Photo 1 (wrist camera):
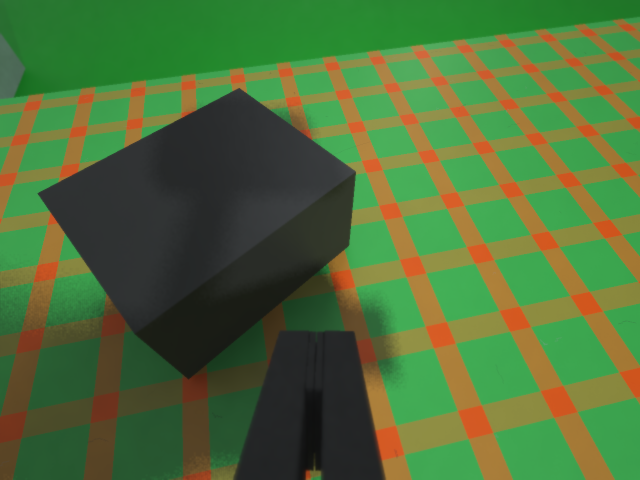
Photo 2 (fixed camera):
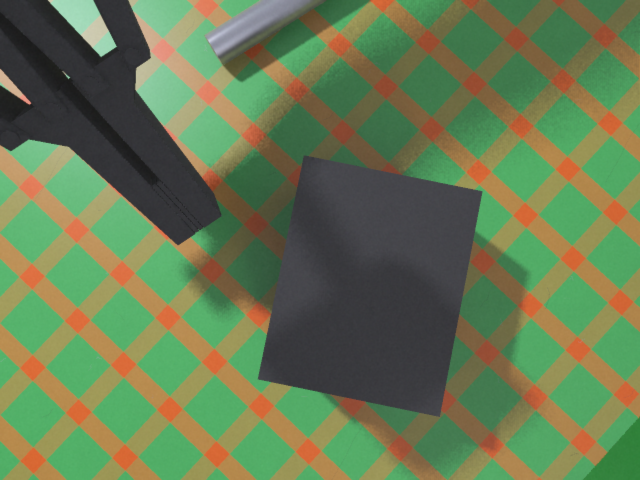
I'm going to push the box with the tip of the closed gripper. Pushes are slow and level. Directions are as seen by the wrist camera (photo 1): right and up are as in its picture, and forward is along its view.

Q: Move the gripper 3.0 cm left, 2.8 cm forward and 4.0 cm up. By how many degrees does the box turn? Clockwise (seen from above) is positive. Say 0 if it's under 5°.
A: 0
